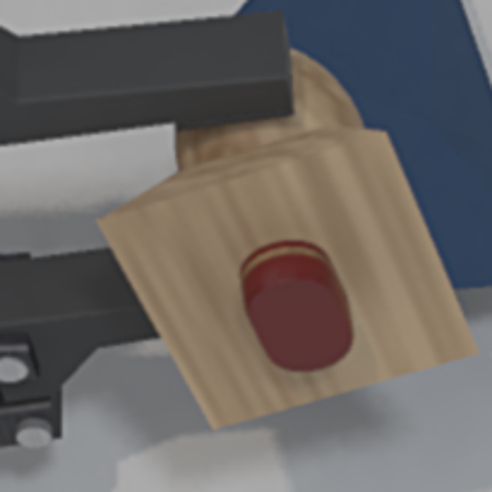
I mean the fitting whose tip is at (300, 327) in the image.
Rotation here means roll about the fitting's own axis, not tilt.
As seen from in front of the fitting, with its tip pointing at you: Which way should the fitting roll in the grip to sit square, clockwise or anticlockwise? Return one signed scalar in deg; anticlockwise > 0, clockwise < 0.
-9
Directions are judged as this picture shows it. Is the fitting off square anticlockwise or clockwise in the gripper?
anticlockwise
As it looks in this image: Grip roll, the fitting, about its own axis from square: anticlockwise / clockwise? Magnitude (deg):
anticlockwise, 9°
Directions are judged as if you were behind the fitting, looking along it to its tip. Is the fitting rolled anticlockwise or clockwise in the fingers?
clockwise
